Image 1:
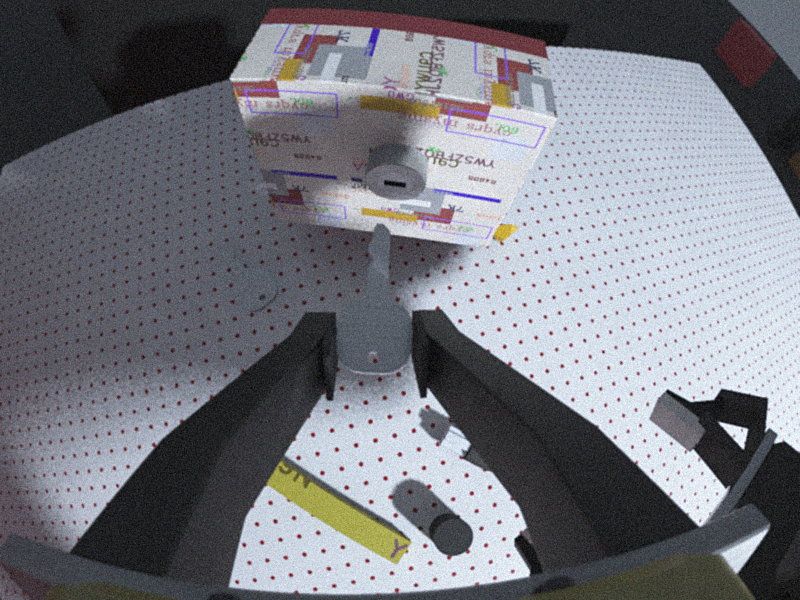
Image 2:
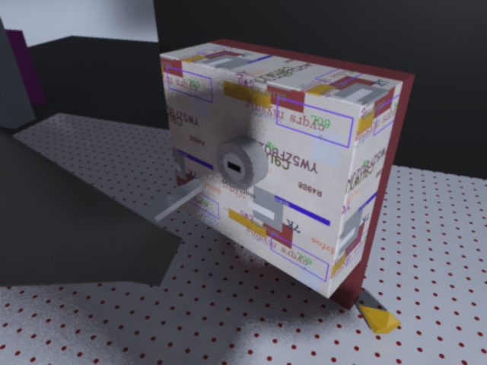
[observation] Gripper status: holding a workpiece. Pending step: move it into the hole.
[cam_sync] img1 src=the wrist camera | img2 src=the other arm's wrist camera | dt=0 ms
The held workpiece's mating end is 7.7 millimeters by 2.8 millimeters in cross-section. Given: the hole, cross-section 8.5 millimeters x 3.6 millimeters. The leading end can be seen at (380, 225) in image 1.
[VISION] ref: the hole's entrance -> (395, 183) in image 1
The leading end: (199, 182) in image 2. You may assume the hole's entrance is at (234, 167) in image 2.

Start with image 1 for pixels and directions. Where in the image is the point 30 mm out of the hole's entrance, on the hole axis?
(384, 252)
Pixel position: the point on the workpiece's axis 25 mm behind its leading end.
(376, 289)
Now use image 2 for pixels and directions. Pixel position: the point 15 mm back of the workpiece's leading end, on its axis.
(174, 199)
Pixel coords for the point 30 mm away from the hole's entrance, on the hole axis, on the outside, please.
(184, 195)
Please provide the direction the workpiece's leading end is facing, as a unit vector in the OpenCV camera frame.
[0.59, -0.46, 0.67]
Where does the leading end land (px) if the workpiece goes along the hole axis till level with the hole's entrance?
(229, 165)
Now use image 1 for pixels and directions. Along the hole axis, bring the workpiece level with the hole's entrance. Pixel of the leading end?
(387, 183)
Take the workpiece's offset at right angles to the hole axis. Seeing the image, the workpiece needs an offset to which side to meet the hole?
The right
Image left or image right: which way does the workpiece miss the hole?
Image left
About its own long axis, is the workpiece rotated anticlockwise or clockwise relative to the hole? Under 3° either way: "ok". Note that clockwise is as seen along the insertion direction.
ok
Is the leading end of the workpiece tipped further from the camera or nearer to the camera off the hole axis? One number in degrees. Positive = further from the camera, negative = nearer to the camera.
-0.9
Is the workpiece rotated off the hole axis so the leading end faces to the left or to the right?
Left
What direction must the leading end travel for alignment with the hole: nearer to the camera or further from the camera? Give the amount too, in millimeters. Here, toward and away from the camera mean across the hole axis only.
0.5 mm nearer
